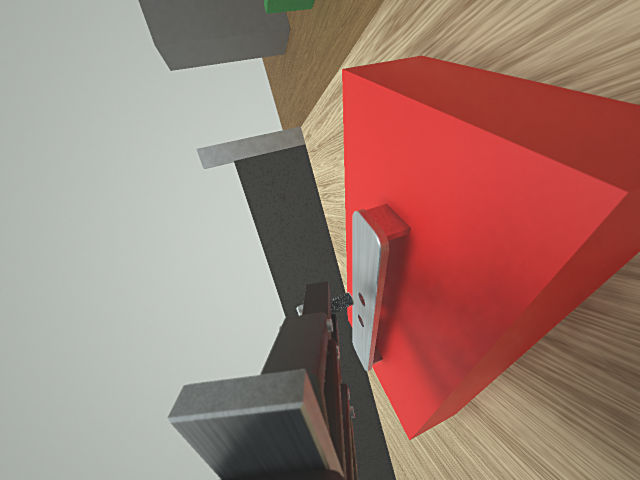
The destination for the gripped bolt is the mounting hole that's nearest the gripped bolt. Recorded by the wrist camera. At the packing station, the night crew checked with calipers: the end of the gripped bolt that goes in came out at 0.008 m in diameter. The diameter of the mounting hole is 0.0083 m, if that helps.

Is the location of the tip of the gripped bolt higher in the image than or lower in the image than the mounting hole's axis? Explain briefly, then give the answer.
Tip at (351, 298), mounting hole at (361, 299)
Gap along the axis ≈ 6.1 mm
Pushed straight in, it lands at (361, 294)
Its miss has a component of 5.2 px toward the top of the picture
Scale that way ≈ 1.83 px/mm
Offset = 5.2 / 1.83 = 2.8 mm
Final answer: higher
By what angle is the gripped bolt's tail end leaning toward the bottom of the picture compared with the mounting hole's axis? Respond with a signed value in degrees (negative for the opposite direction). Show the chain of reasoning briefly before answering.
Tip at (351, 298)
10 mm back along its center line: (335, 305)
If it were straight, that would be at (334, 304)
The difference has a component of 0.9 px toward the bottom of the picture
At about 1.88 px/mm, that's 0.9 / 1.88 = 0.5 mm
Its tail end leans asin(0.5 / 10) = 3° that way, so its tip points toward the top of the picture
Final answer: 3
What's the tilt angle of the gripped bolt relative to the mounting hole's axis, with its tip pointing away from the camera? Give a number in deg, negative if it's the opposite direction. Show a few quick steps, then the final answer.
If it were straight, the gripped bolt would be seen about 77° from end-on
It's seen about 79° from end-on
Its tail end leans 79 - 77 = 2° further from the camera, so its tip points nearer to the camera
Final answer: -2
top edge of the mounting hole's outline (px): (359, 292)
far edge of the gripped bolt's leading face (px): (350, 298)
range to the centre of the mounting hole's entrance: 15.2 cm
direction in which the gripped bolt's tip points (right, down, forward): [0.91, -0.36, 0.20]
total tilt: 4°
